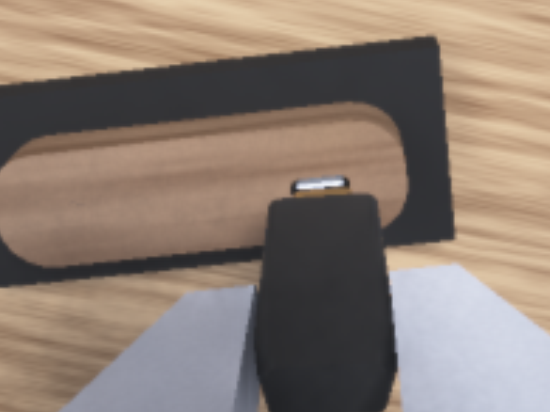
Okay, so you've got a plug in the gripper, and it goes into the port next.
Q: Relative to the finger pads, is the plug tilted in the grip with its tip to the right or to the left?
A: Left
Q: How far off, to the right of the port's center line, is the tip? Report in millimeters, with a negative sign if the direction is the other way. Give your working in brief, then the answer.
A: Tip at (323, 196), port at (320, 187)
Gap along the axis ≈ 9.0 mm
Pushed straight in, it lands at (324, 170)
Its miss has a component of 3.9 px to the right
Scale that way ≈ 6.78 px/mm
Offset = 3.9 / 6.78 = 0.6 mm
Answer: 0.6
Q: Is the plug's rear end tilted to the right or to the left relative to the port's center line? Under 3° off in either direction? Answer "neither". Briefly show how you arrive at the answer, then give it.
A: Tip at (323, 196)
30 mm back along its center line: (325, 320)
If it were straight, that would be at (317, 318)
The difference has a component of 8.1 px to the right
At about 9.46 px/mm, that's 8.1 / 9.46 = 0.9 mm
Its rear end leans asin(0.9 / 30) = 2° that way, so its tip points to the left
Answer: neither
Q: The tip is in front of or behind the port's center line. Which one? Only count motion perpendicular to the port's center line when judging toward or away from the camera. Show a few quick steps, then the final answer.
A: Tip at (323, 196), port at (320, 187)
Gap along the axis ≈ 9.0 mm
Pushed straight in, it lands at (324, 170)
Its miss has a component of 17.4 px toward the viewer
Scale that way ≈ 6.2 px/mm
Offset = 17.4 / 6.2 = 2.8 mm
Answer: In front
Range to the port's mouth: 13.1 cm
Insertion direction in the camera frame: [0.00, -0.35, 0.94]
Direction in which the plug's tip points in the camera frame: [-0.03, -0.36, 0.93]
